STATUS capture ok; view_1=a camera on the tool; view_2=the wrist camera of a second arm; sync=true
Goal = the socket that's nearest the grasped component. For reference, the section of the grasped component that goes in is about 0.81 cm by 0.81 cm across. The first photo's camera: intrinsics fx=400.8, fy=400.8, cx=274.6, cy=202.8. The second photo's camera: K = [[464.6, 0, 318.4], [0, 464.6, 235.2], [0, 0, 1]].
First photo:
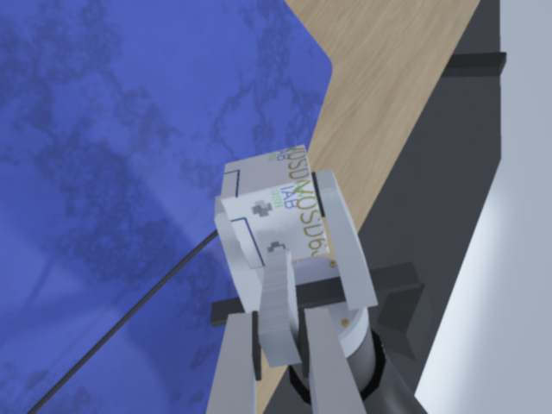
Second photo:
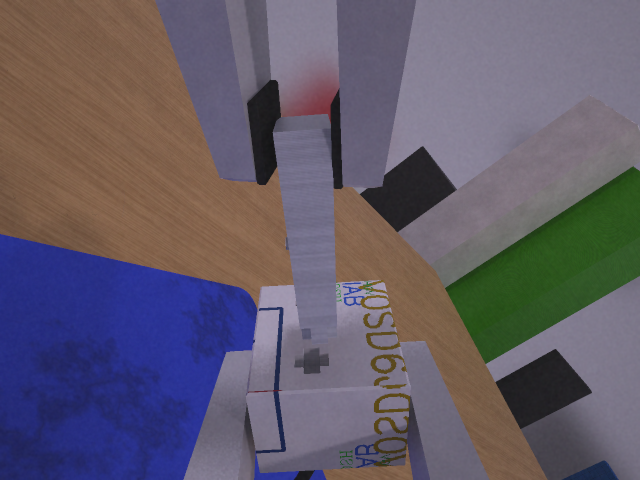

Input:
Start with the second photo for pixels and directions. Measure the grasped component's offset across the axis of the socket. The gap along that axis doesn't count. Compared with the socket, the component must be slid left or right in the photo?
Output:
Left
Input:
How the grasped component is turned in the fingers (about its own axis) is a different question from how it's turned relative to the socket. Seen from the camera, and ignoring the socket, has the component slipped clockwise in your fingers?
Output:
No
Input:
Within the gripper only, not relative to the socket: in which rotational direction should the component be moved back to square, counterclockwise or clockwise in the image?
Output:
Clockwise
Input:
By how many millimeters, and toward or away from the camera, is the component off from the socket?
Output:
2.2 mm away from the camera.
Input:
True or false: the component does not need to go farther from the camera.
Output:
True
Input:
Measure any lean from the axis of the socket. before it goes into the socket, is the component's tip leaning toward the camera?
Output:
yes
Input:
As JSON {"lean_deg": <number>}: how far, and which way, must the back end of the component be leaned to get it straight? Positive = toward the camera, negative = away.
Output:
{"lean_deg": 7}
